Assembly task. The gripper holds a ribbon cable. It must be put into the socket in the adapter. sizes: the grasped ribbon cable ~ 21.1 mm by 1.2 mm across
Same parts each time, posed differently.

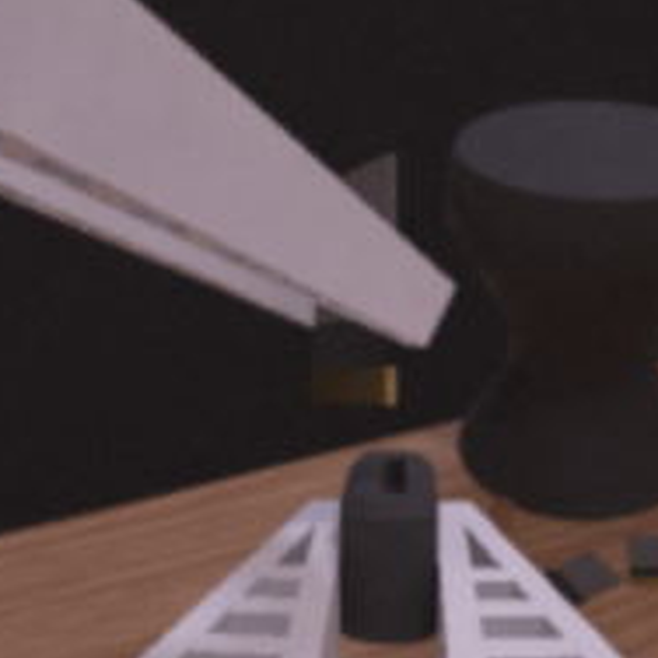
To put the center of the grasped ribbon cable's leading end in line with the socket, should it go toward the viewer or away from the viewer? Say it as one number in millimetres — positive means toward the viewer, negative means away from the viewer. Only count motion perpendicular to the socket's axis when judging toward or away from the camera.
-8.1
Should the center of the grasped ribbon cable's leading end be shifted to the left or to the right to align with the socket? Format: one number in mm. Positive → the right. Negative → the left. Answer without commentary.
5.4
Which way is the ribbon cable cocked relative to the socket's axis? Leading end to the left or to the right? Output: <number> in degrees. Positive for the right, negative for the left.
0
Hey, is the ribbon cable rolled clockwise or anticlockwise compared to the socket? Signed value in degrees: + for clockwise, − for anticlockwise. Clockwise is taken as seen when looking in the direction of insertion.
-27
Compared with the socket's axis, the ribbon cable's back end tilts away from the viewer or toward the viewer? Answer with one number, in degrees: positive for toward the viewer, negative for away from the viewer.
-9
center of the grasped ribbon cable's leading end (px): (350, 404)
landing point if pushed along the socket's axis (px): (350, 486)

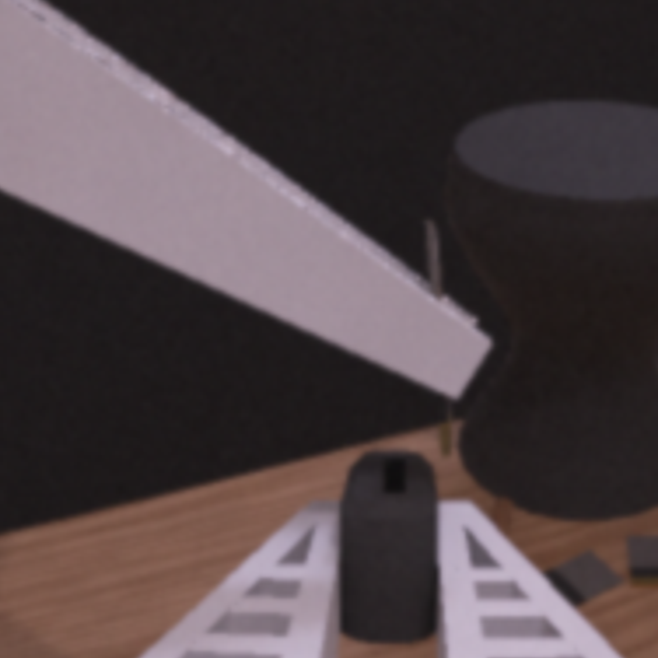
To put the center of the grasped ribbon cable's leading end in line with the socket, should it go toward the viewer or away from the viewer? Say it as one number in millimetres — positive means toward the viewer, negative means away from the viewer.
1.2
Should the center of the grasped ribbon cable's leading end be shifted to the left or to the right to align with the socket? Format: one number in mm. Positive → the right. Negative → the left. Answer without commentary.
-6.7
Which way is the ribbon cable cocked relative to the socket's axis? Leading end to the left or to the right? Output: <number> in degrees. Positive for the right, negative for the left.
5
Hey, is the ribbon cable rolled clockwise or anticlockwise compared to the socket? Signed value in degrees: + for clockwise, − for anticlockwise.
3
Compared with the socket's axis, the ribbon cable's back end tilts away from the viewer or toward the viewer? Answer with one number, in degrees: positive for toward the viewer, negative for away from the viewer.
-3
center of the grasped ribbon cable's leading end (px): (447, 446)
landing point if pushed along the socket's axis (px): (446, 471)

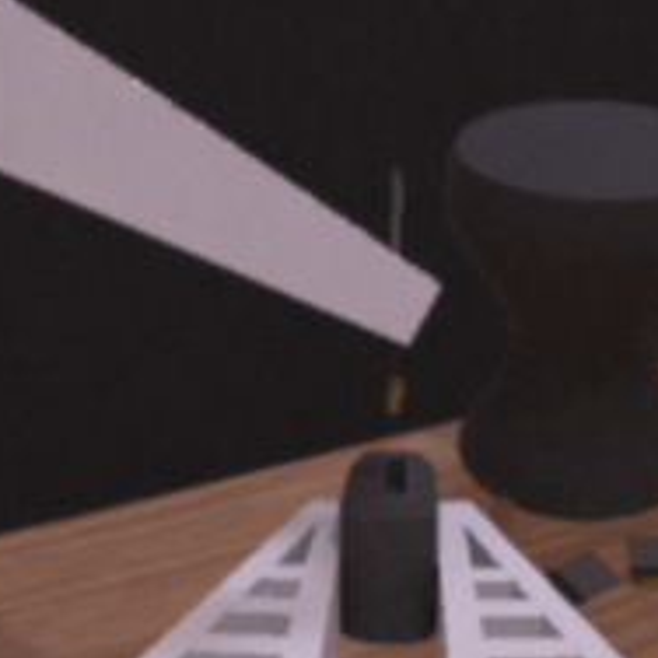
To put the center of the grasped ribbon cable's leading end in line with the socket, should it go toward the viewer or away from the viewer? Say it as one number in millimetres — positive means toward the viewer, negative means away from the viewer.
0.0
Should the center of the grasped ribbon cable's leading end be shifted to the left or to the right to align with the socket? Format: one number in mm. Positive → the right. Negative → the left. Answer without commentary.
0.0
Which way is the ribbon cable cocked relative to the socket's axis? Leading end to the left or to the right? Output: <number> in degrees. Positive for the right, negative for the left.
0
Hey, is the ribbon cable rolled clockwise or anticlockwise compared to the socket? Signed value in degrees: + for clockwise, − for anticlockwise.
0
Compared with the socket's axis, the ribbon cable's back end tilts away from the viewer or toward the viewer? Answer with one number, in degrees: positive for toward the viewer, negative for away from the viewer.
0
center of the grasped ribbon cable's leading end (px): (395, 400)
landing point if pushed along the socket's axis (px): (394, 472)

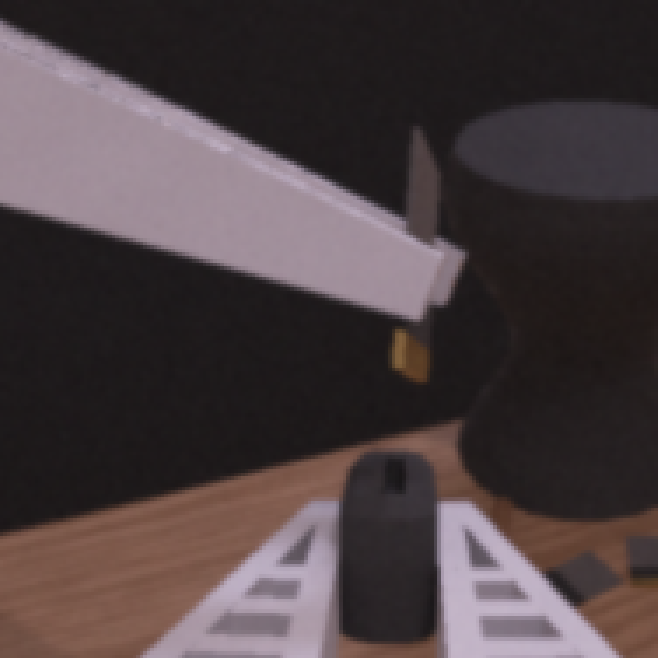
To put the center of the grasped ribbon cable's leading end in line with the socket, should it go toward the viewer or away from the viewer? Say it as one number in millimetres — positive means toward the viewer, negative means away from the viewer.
-4.3
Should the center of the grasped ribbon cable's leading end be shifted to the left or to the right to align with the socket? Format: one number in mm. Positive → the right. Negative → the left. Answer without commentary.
-2.0
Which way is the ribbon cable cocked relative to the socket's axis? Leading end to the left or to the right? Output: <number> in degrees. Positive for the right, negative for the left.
-4
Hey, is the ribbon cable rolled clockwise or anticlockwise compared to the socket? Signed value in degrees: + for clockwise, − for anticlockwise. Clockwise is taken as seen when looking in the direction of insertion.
9
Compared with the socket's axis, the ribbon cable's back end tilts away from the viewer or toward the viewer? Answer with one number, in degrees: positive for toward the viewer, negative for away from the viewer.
-11
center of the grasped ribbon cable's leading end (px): (411, 374)
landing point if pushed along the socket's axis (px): (409, 479)

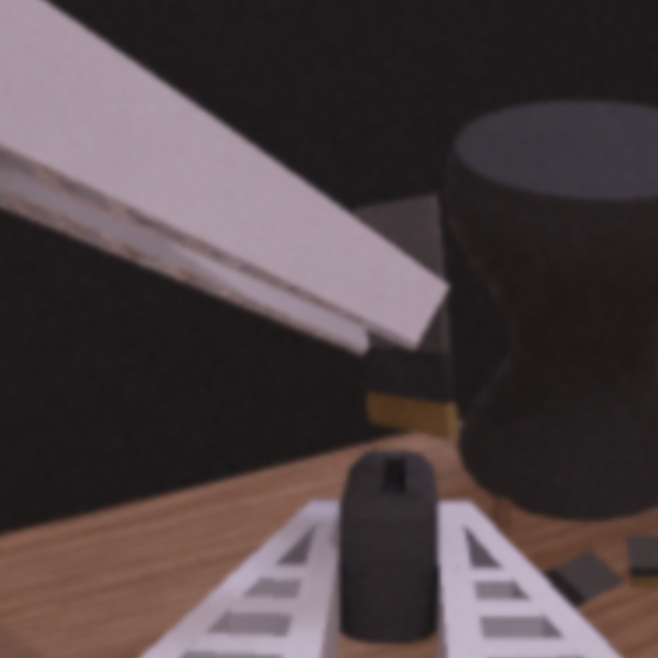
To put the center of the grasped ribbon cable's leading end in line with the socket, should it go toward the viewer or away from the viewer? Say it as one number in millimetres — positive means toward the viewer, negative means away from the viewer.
-2.9
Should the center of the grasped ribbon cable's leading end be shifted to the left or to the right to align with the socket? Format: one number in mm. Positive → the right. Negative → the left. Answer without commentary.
-2.0
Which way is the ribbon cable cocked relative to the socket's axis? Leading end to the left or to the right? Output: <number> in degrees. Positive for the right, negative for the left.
5
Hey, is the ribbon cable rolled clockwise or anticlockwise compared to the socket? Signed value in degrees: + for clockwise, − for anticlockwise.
-28
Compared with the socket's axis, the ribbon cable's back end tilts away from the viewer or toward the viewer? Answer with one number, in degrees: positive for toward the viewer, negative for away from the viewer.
0
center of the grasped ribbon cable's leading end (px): (410, 429)
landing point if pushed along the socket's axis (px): (409, 477)

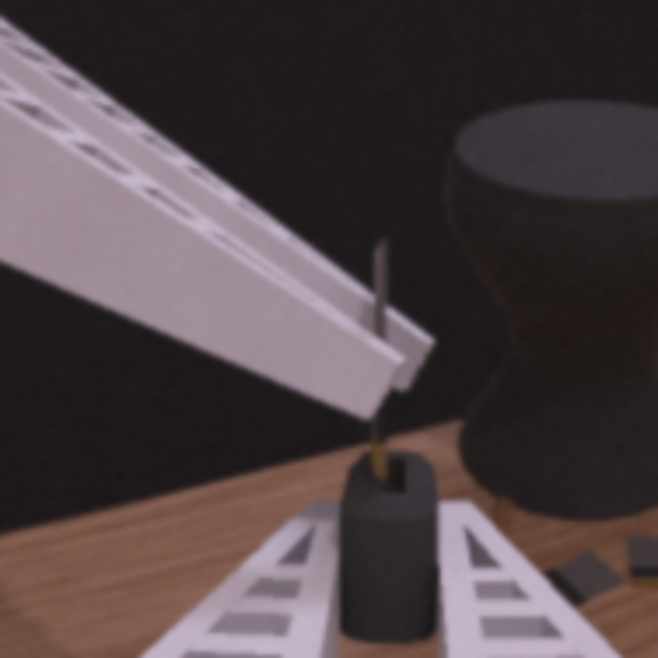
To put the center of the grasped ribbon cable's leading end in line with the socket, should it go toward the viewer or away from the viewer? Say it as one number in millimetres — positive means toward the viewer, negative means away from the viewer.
0.2
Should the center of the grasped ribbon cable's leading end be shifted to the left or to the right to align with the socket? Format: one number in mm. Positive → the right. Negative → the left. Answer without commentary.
2.1
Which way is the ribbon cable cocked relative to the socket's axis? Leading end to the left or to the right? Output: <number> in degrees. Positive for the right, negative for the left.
0
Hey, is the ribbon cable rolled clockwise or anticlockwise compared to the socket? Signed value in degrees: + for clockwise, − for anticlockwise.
-3
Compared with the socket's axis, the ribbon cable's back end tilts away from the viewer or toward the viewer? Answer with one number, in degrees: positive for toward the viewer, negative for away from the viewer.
-4
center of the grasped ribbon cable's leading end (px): (378, 465)
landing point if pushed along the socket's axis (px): (378, 472)

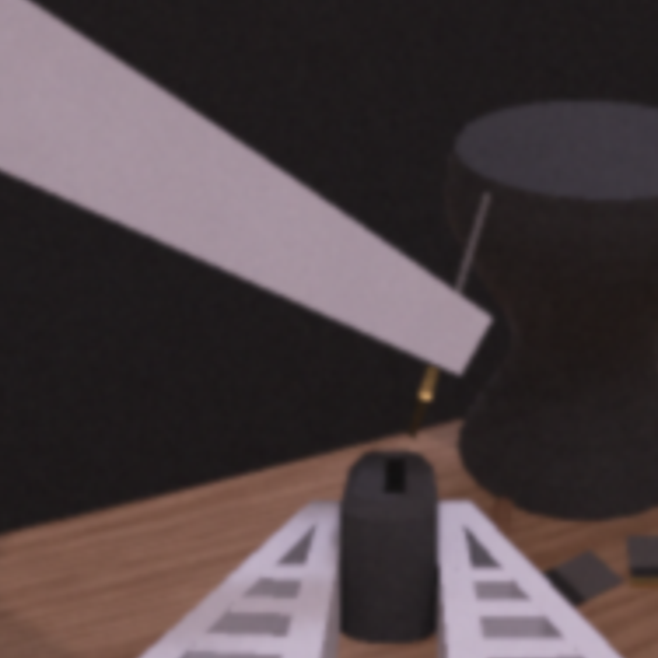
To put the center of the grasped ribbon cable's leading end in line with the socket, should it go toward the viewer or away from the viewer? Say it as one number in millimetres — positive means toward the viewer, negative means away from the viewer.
-0.1
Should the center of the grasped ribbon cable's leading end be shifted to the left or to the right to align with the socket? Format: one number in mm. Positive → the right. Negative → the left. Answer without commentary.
-2.8
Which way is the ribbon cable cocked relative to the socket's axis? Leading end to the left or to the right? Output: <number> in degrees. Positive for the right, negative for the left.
-16
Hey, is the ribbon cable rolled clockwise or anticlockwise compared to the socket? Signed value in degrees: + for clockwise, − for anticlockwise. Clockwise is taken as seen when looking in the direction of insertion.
0
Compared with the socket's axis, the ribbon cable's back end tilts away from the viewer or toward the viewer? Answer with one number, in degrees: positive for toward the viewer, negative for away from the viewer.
-24
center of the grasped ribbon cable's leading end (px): (417, 419)
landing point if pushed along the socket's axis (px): (416, 473)

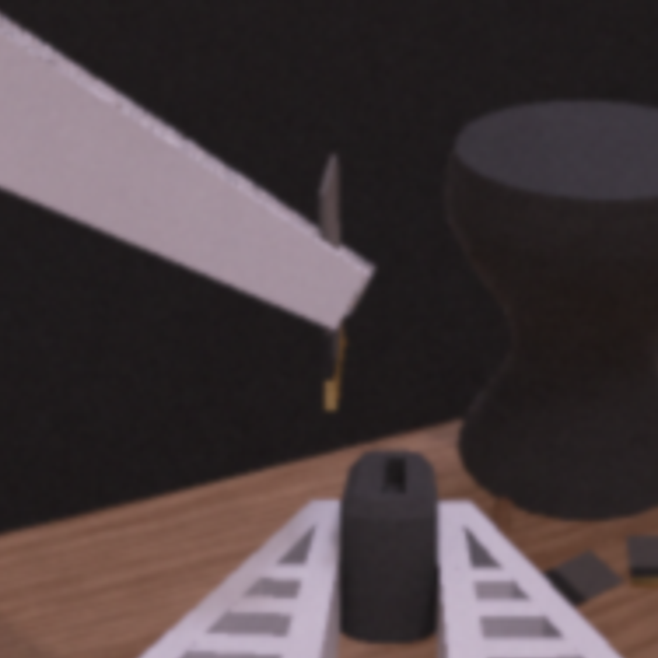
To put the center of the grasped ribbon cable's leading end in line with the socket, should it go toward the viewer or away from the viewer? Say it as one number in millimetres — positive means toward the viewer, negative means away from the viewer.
10.0
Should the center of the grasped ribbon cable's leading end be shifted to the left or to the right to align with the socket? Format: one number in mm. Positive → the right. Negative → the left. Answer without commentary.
7.8
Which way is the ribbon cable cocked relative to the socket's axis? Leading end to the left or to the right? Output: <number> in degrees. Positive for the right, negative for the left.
2
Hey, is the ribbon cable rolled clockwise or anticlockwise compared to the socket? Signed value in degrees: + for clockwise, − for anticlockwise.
0
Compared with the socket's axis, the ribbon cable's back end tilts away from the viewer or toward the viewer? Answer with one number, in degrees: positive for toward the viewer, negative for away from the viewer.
18
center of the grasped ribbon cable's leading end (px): (335, 375)
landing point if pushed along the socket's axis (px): (335, 456)
